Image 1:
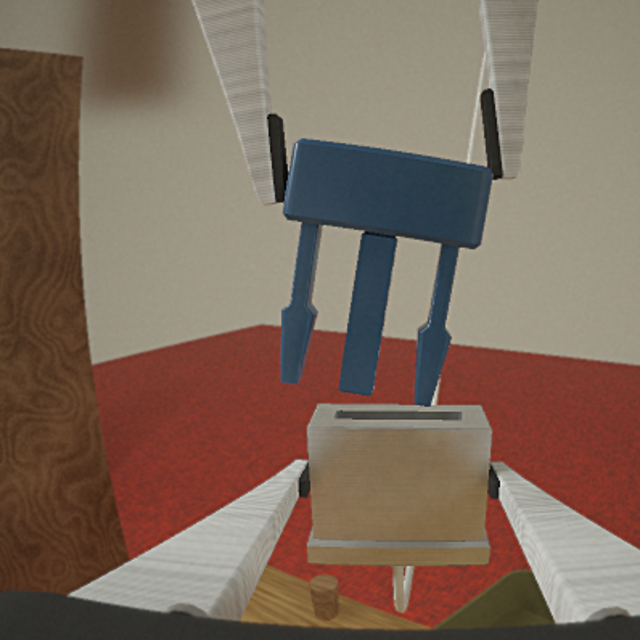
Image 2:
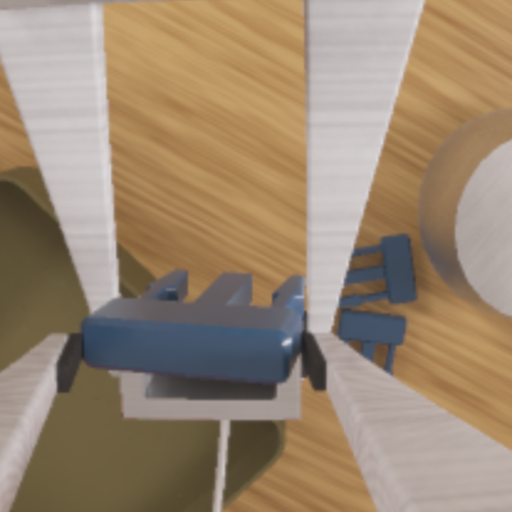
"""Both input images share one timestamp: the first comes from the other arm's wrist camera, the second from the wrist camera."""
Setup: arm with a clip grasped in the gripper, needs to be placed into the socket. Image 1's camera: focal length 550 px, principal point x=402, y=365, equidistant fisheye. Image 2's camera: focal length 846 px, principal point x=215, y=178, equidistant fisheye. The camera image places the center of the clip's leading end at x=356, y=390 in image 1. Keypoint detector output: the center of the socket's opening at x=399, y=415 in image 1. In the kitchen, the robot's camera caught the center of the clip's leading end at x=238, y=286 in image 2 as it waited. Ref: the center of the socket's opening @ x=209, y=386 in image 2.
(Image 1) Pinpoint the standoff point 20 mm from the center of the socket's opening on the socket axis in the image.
x=400, y=330
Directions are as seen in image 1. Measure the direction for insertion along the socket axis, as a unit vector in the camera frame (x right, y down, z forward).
[-0.01, 0.97, 0.24]
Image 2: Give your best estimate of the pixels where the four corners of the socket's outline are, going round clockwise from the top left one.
x=141, y=373, x=276, y=373, x=277, y=399, x=143, y=398
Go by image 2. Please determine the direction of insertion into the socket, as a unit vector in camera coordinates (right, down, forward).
[0.08, -0.12, 0.99]
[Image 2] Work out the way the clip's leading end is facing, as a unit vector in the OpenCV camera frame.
[0.23, -0.12, 0.96]
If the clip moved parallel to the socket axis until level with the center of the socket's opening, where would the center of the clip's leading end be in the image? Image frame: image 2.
x=241, y=270
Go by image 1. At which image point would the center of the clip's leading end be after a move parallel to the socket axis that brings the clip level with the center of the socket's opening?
x=357, y=461
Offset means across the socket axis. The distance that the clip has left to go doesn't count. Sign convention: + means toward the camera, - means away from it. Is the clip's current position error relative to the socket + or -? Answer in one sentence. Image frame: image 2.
The error is +.
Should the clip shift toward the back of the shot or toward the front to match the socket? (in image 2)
Toward the back
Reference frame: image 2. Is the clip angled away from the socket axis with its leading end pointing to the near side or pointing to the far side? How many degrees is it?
near side, 2°
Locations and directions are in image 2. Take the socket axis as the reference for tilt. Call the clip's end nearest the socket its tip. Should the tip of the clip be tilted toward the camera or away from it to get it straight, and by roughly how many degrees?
Away from the camera, 2°
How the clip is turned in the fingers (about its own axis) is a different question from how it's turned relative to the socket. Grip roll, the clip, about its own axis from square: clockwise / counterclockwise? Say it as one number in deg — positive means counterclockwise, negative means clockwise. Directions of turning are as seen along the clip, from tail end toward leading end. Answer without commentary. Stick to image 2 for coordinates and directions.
0
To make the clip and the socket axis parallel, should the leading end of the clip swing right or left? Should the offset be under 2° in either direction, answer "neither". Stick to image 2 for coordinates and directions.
left
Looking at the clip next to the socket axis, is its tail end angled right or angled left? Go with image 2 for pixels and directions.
left
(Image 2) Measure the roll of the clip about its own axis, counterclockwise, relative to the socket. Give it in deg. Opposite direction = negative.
-1
